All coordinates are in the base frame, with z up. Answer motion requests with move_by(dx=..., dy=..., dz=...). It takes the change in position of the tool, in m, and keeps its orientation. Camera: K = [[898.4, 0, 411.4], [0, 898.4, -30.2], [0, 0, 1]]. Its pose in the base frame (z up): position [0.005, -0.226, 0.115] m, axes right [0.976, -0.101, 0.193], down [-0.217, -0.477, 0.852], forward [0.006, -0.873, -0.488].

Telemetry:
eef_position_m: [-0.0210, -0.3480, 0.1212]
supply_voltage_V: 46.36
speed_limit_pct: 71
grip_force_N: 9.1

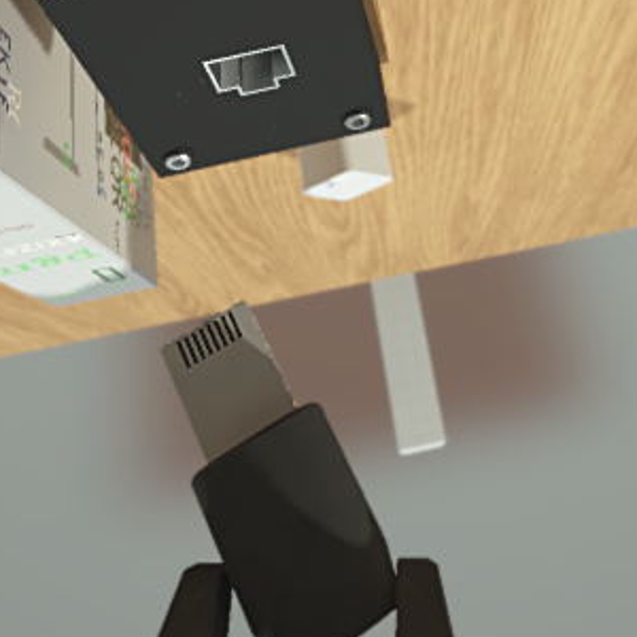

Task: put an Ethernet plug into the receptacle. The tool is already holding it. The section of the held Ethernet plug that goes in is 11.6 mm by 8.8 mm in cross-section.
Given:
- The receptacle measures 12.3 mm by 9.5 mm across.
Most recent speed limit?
71%
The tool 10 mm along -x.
move_by(dx=-0.0100, dy=0.0000, dz=0.0000)
